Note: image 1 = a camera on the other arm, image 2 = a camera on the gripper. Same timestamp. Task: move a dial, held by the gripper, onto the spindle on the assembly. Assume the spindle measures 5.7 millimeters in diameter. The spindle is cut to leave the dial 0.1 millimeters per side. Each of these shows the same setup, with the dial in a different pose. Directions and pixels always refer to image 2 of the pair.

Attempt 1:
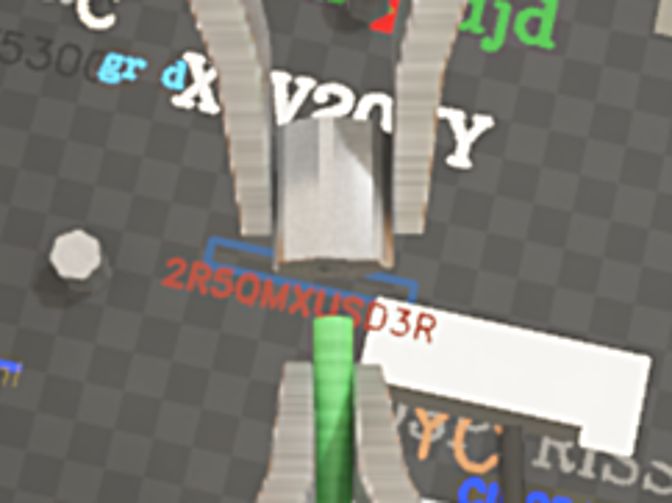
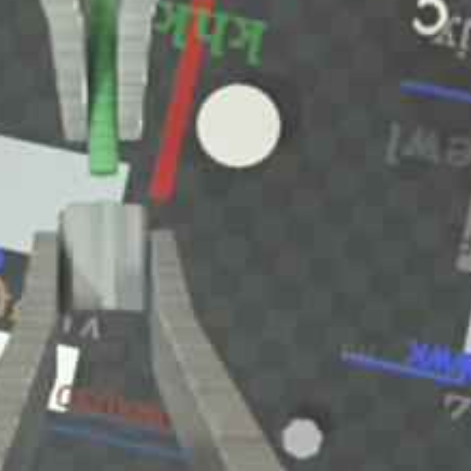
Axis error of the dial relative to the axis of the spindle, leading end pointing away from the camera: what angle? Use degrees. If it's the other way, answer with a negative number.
0
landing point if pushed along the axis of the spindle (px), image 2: x=103, y=173

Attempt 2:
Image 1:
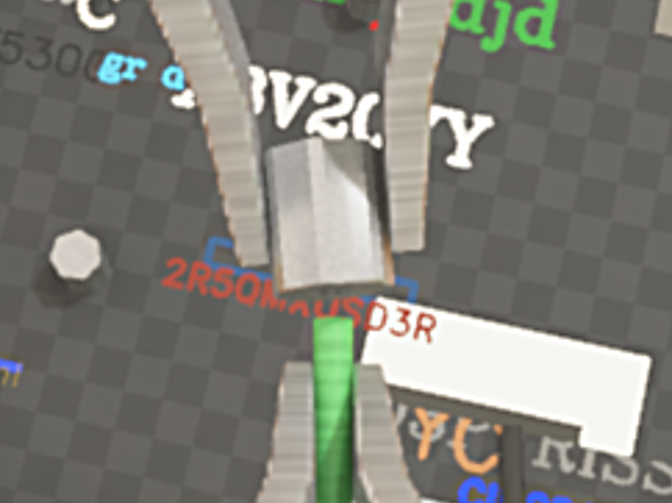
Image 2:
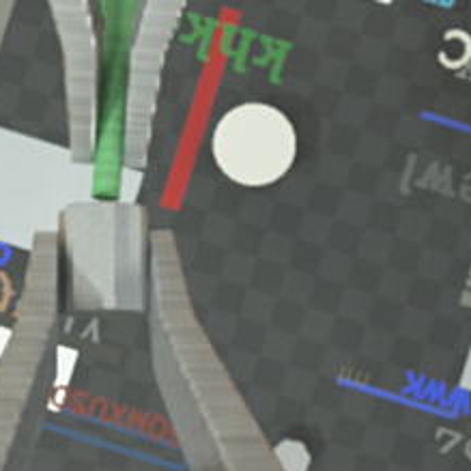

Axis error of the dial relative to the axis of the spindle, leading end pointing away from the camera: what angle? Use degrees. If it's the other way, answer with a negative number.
0
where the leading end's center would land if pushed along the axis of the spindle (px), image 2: x=105, y=193

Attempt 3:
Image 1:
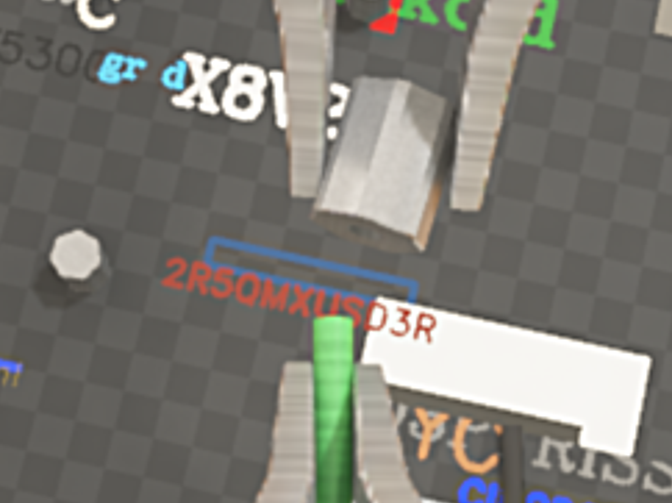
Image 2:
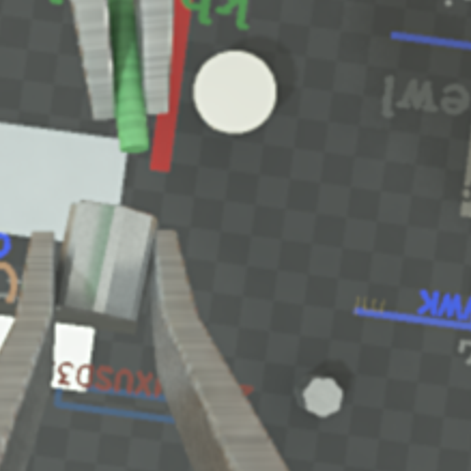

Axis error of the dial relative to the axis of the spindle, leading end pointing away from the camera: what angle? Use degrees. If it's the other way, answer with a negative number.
-1
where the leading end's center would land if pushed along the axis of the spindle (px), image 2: x=109, y=149

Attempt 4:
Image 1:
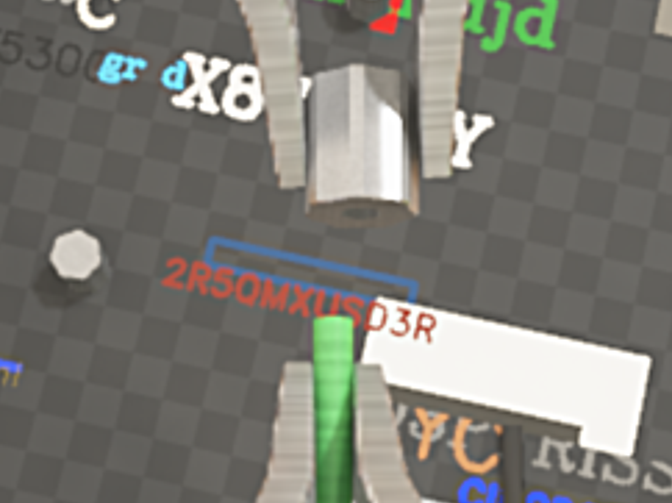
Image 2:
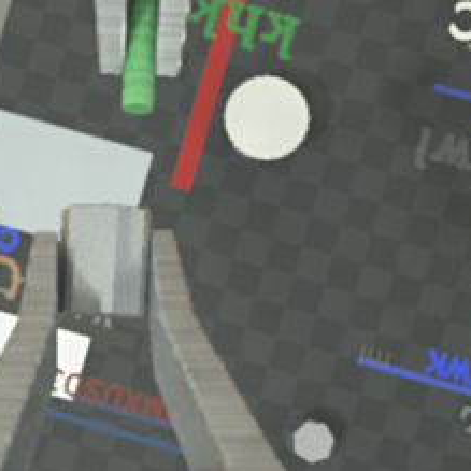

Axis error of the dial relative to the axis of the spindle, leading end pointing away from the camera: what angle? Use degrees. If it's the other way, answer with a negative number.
-4
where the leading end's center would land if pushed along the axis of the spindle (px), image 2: x=112, y=123

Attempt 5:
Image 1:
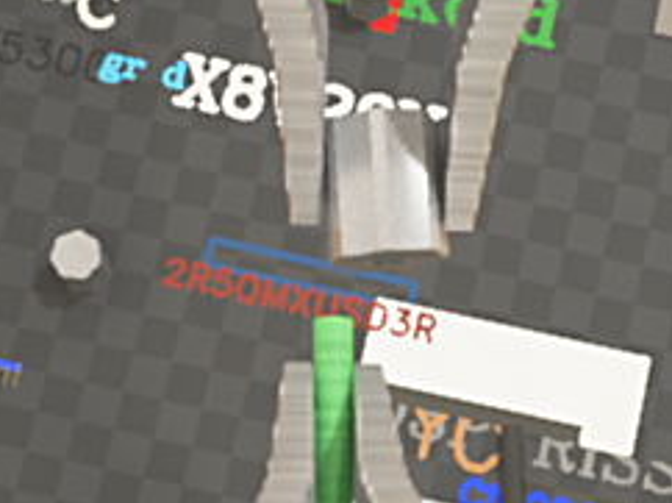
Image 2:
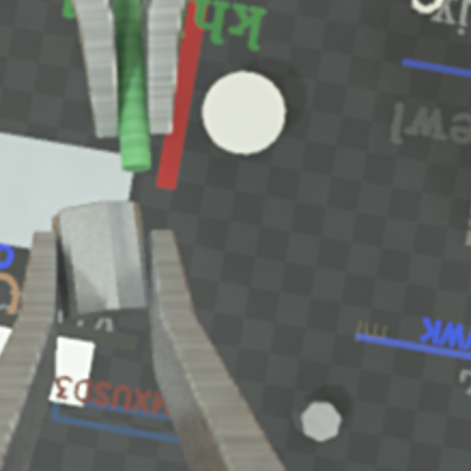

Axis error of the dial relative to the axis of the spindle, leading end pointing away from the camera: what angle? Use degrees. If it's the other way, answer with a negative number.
0
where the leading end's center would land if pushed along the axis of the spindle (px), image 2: x=94, y=169

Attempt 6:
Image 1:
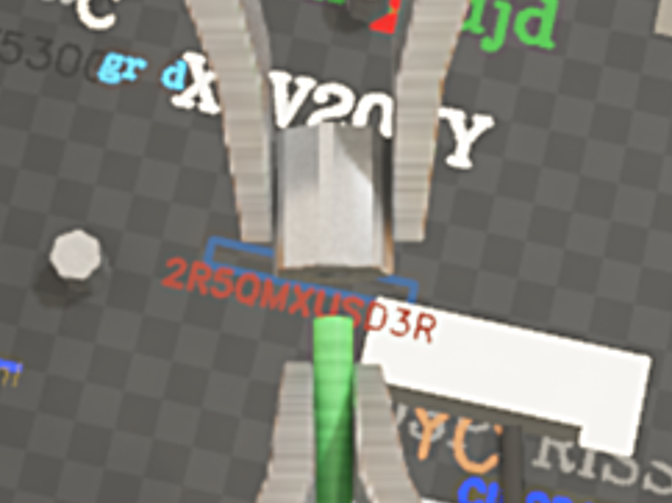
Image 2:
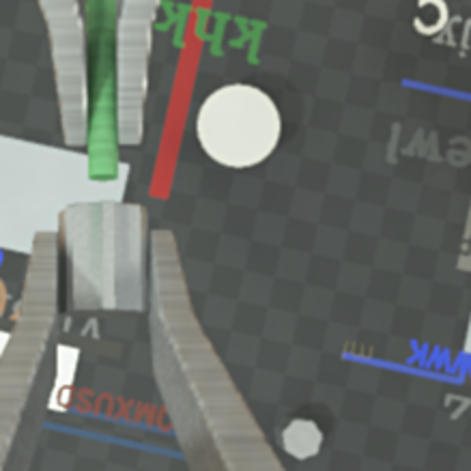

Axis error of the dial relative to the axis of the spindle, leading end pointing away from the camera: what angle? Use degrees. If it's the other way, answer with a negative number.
0
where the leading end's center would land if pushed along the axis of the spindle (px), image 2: x=103, y=177
